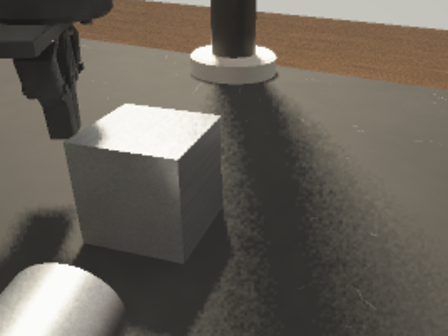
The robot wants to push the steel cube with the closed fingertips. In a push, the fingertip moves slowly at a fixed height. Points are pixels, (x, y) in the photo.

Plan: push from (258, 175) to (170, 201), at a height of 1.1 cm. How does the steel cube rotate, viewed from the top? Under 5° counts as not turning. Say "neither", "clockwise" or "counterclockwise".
clockwise
